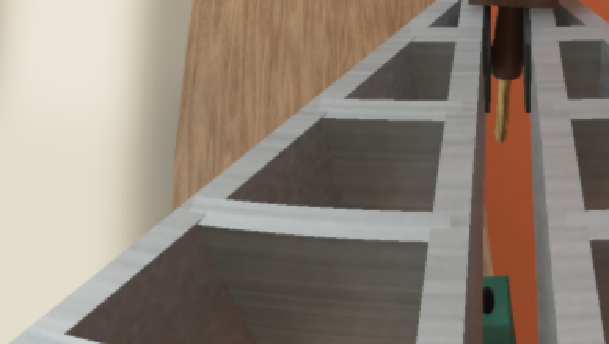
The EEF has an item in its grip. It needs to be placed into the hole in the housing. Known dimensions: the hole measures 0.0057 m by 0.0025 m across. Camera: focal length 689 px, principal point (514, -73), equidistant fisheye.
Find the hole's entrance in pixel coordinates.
(487, 300)
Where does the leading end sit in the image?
(501, 133)
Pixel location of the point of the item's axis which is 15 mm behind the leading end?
(506, 65)
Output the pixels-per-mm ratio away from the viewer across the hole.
4.8
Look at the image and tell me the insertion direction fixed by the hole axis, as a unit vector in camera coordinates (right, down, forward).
[0.05, 0.89, 0.46]
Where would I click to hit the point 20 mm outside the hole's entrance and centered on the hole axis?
(476, 232)
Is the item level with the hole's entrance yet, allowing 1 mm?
no
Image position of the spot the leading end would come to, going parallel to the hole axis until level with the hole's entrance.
(507, 194)
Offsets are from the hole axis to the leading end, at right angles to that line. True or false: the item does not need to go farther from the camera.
True
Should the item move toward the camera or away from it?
toward
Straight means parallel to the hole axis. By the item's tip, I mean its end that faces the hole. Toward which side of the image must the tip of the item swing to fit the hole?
Right
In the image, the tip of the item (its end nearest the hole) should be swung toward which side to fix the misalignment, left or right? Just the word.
right
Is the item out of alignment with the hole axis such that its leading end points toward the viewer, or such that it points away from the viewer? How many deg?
4° toward
